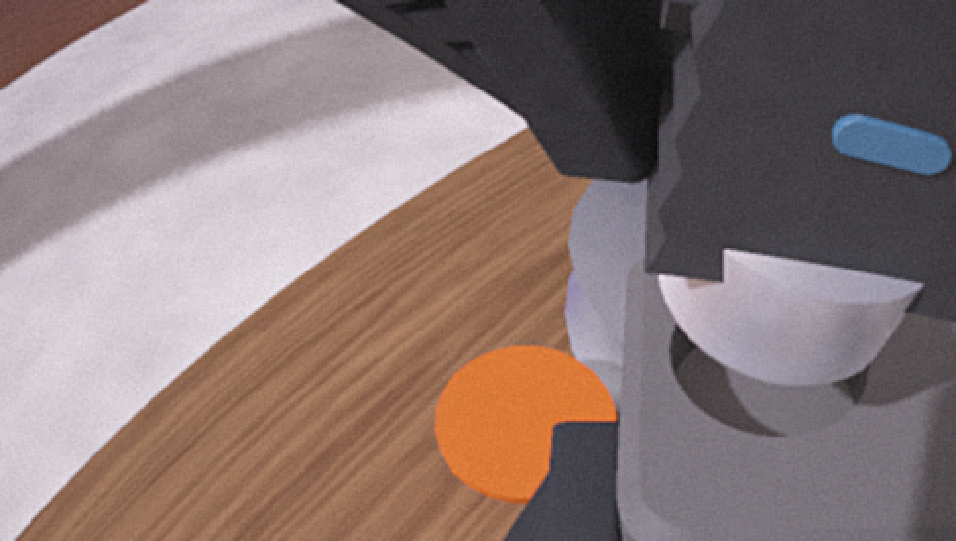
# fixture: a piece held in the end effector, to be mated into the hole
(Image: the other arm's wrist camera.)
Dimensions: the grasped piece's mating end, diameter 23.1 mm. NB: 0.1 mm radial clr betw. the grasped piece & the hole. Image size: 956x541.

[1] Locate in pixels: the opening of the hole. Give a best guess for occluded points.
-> [770, 351]
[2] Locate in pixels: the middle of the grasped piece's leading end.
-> [774, 292]
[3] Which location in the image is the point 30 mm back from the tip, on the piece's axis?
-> [893, 22]
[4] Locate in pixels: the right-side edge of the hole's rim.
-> [869, 370]
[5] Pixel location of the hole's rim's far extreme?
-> [782, 283]
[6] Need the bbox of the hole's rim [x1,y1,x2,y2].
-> [670, 281, 869, 436]
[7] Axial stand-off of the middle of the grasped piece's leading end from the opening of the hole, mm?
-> 13 mm
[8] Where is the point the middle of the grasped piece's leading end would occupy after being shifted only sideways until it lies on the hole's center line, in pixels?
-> [785, 267]
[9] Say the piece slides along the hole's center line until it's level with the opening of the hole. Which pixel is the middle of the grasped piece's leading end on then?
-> [760, 376]
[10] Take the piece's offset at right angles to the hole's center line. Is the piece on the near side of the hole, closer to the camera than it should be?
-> Yes
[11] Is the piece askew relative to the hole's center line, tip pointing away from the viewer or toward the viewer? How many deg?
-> away, 1 deg
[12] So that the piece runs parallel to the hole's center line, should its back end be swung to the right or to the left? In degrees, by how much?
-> left, 10 deg
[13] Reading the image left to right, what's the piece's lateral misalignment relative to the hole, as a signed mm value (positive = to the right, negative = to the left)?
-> -1 mm
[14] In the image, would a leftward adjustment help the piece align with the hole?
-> No
